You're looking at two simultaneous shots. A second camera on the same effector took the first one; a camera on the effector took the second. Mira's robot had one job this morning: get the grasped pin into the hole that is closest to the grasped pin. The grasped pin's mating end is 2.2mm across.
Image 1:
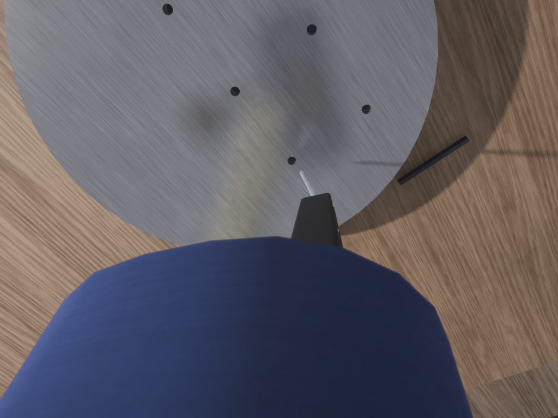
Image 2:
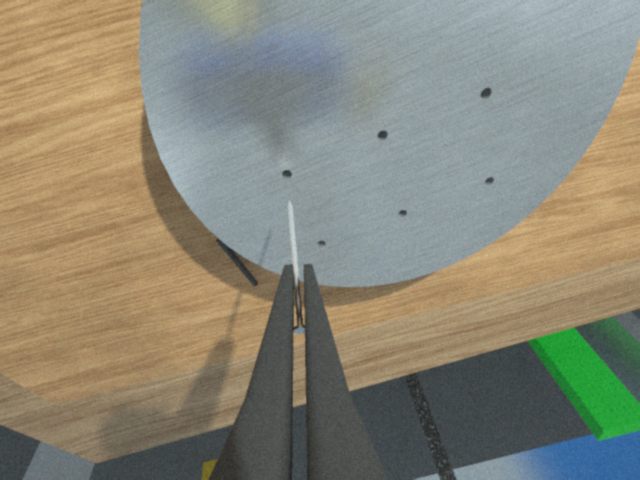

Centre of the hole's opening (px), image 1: (291, 160)
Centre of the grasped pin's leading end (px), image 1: (300, 170)
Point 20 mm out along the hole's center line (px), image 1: (291, 176)
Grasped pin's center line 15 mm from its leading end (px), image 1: (306, 182)
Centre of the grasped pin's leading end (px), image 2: (289, 200)
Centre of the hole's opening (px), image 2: (286, 174)
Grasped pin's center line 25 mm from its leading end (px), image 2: (293, 243)
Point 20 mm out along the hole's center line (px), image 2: (289, 196)
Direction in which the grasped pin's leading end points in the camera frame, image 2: [-0.12, -0.77, 0.63]
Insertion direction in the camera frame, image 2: [-0.13, -0.63, 0.77]
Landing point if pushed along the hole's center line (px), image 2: (287, 183)
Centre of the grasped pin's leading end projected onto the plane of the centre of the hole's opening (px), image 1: (300, 158)
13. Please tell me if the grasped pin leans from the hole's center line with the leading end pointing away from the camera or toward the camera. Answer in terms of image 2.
Toward
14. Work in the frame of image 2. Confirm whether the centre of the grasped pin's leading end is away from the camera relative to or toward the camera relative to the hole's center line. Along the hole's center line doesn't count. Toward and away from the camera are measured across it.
Away
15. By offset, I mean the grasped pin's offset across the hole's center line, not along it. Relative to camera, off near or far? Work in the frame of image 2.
Far
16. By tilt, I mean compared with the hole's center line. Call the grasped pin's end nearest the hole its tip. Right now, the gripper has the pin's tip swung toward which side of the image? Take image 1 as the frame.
Left
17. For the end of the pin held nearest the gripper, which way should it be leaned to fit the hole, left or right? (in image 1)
left
